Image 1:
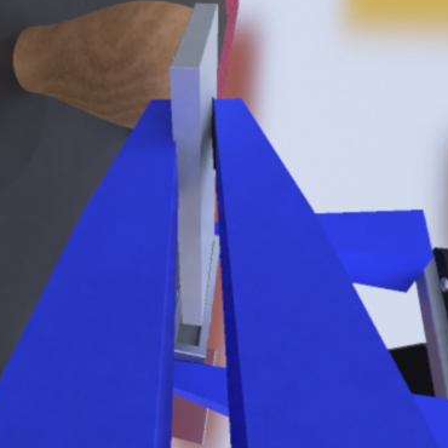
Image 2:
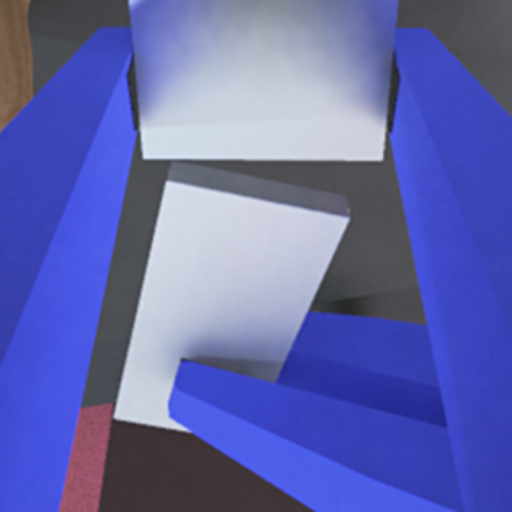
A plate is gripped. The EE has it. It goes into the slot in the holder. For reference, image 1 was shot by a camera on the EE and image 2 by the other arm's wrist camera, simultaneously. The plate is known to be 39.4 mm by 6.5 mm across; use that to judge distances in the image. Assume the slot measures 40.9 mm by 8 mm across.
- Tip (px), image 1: [199, 274]
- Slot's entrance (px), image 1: [197, 287]
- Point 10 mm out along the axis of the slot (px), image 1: [199, 277]
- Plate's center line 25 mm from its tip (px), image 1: [199, 227]
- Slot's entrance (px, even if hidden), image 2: [262, 141]
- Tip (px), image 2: [259, 188]
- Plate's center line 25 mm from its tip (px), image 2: [234, 263]
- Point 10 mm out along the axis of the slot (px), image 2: [262, 180]
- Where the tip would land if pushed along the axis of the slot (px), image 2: [259, 141]
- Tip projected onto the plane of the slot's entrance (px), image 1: [197, 286]
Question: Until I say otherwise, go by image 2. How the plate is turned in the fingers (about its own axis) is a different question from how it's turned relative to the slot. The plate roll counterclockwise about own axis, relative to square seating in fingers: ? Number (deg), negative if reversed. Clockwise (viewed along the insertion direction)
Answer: -8
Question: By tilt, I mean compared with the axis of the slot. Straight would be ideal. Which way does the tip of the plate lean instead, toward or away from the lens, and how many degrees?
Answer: Toward the lens, 7°
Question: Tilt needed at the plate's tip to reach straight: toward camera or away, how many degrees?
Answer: Away, 7°
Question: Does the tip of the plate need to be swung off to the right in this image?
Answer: No.
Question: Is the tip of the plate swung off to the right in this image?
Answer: Yes.
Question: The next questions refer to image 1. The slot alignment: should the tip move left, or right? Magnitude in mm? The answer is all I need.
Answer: 0.0 mm
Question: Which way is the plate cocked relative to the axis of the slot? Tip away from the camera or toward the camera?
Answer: Toward
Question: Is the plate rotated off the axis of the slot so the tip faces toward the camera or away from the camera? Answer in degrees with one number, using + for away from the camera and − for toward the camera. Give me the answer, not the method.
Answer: -13
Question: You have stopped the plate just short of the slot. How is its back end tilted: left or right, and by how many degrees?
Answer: Left, 8°
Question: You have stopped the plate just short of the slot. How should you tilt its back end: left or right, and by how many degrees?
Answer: Right, 8°
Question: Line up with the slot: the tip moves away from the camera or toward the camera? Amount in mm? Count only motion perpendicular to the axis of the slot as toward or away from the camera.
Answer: 0.5 mm toward
